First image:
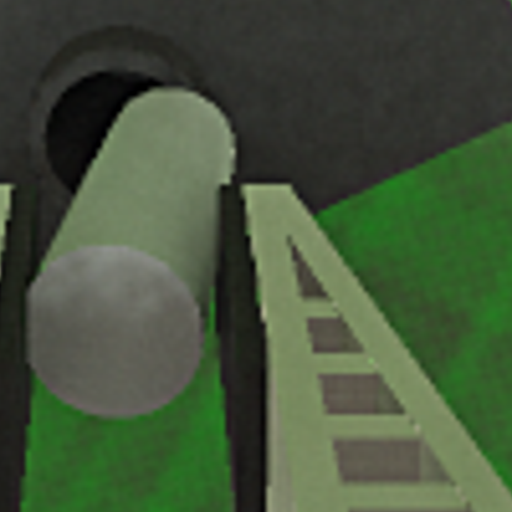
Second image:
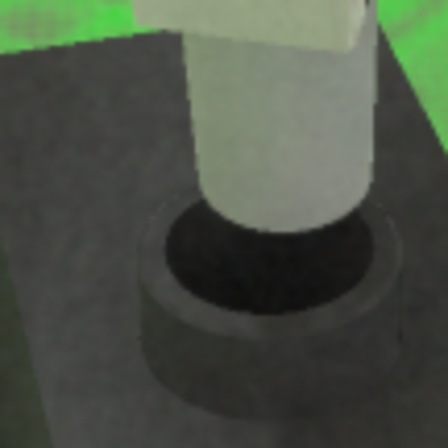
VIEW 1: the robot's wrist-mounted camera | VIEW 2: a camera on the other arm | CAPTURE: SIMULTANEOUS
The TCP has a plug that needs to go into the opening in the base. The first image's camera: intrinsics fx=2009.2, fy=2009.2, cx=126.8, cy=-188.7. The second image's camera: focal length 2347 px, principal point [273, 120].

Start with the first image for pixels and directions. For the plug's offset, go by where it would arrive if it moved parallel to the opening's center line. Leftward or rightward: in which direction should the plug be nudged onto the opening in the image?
Leftward
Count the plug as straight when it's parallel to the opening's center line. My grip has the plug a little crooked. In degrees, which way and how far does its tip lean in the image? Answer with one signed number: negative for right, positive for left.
-5°
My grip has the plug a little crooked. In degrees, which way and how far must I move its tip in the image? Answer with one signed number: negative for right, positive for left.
5°
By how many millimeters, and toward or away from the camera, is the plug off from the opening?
0.6 mm toward the camera.
